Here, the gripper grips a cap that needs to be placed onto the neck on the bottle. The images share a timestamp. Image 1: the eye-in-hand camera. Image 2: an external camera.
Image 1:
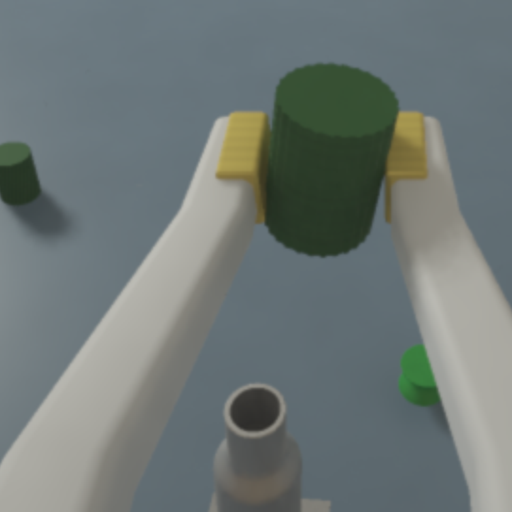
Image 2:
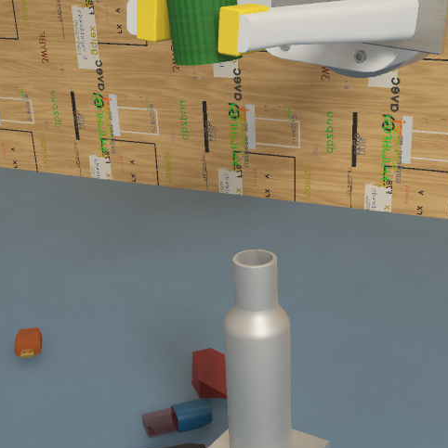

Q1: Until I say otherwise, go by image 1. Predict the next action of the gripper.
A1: Swing the cap's rear end 5° to the left and 2° further from the camera, pivoting on its bottom. Move the cap 14.0 mm to the left. Then push it straight on.
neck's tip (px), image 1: (255, 409)
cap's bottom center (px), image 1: (318, 216)
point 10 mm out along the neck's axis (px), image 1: (254, 385)
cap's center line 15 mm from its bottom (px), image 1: (327, 159)
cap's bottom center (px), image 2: (208, 60)
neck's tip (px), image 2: (254, 257)
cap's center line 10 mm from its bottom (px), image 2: (204, 27)
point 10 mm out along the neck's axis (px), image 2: (253, 230)
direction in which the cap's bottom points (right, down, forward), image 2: [0.09, 0.93, 0.36]
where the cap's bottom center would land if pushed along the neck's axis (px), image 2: (218, 252)
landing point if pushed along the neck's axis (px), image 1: (311, 407)
